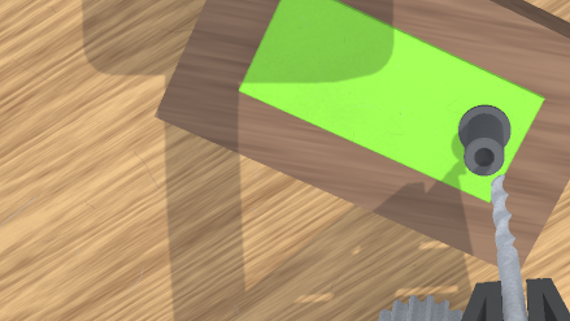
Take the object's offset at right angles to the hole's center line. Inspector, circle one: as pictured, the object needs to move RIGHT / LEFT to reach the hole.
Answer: Left
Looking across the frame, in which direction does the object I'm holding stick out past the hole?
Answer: To the right.
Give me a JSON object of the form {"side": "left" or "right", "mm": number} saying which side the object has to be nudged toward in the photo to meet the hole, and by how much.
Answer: {"side": "left", "mm": 3.2}
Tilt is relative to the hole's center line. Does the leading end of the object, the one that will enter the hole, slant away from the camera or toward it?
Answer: away
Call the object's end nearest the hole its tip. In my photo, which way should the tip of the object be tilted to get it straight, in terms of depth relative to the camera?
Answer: Toward the camera
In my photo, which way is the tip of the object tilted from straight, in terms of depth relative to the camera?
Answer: Away from the camera
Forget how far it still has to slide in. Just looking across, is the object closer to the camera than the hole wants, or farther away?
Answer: closer
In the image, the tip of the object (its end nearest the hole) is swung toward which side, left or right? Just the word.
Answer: left
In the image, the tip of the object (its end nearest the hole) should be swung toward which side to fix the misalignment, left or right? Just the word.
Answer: right
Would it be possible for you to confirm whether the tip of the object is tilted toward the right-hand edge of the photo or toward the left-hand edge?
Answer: It is tilted toward the left-hand edge.
